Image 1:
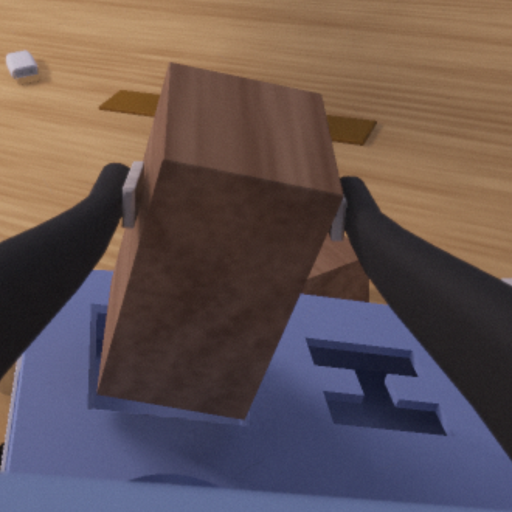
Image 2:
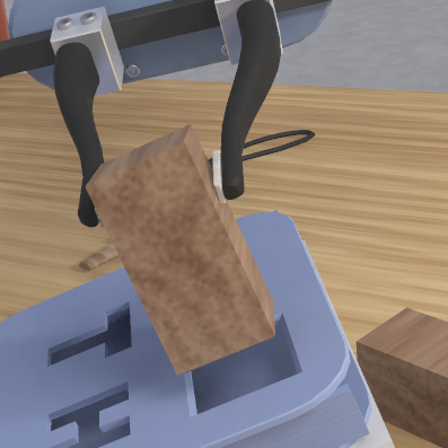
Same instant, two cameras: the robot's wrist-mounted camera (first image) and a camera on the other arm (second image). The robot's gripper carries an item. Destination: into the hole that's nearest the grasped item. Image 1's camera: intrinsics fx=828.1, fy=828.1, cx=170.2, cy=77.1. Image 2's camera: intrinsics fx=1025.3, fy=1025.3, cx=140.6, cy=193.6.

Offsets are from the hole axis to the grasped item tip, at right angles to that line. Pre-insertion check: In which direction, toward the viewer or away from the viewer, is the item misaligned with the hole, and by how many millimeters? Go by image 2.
Away from the viewer, 3.3 mm
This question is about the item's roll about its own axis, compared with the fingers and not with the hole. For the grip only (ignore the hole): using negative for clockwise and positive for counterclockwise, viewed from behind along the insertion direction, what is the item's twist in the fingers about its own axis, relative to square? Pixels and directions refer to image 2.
2°
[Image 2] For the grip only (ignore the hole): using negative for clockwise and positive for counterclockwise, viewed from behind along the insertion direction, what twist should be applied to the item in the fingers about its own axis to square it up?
-2°
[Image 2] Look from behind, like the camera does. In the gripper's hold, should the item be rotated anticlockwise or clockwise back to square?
It should be rotated clockwise by 2 degrees.
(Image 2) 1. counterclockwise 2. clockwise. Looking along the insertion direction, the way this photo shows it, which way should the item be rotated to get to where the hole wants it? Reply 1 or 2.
1
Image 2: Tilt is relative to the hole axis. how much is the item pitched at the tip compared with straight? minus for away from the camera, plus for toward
+12°
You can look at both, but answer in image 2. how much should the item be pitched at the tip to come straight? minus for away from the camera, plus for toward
-12°
